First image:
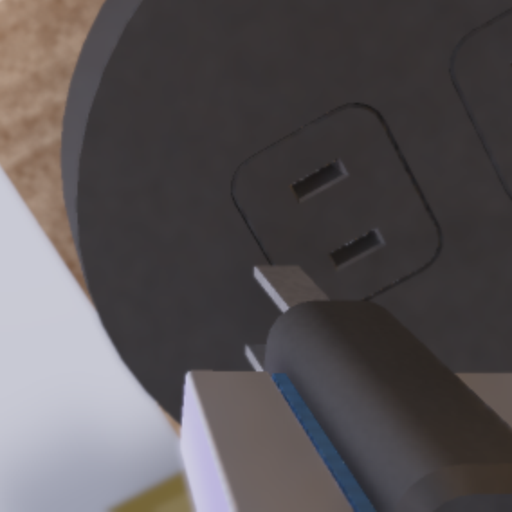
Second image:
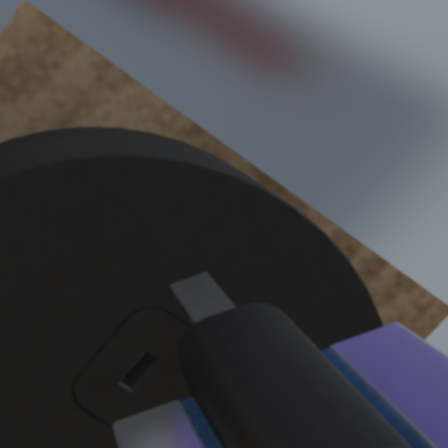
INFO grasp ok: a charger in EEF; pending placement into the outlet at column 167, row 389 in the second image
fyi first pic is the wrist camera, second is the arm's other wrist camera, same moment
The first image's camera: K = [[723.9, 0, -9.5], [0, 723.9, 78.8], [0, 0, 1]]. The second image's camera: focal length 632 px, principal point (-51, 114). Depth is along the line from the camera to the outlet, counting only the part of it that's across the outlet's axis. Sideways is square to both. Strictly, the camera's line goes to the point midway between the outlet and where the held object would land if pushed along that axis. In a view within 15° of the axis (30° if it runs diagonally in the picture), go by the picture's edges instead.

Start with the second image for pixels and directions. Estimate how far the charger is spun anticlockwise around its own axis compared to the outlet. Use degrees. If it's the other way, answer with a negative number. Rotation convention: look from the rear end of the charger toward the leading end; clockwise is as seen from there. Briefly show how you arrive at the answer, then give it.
Across its leading end, its midline runs from (182, 319) to (218, 306)
Matched to the outlet, that would run from (187, 326) to (212, 299)
So it's rolled about 33° clockwise
Answer: -33
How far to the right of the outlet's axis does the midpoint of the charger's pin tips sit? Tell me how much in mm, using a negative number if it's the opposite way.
11.6
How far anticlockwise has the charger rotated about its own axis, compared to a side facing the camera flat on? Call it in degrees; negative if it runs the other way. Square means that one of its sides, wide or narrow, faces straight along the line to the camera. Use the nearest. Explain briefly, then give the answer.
Across its leading end, its midline runs from (182, 319) to (218, 306)
Square to the camera, that would run from (183, 322) to (216, 303)
So it's rolled about 14° clockwise
Answer: -14
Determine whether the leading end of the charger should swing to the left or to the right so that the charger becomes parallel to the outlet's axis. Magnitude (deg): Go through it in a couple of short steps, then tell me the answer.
Leading end at (200, 313)
30 mm back along its center line: (293, 445)
If it were straight, that would be at (296, 442)
The difference has a component of 3.7 px to the left
At about 8.42 px/mm, that's 3.7 / 8.42 = 0.4 mm
Its rear end leans asin(0.4 / 30) = 1° that way, so its leading end points to the right
Answer: Left, 1°
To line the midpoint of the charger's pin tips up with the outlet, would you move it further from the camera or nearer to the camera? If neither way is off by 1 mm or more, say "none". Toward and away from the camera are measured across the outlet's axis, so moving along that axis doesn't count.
Further
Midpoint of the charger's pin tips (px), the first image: (270, 308)
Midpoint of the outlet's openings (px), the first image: (338, 215)
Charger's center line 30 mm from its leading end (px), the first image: (385, 459)
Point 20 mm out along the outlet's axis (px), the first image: (419, 285)
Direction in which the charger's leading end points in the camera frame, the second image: [0.01, -0.23, 0.97]
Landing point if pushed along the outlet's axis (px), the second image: (194, 305)
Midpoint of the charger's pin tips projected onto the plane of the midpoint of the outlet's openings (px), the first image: (264, 300)
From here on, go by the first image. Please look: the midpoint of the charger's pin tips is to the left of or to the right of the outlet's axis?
Left
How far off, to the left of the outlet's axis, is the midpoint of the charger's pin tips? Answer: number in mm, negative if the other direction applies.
16.3
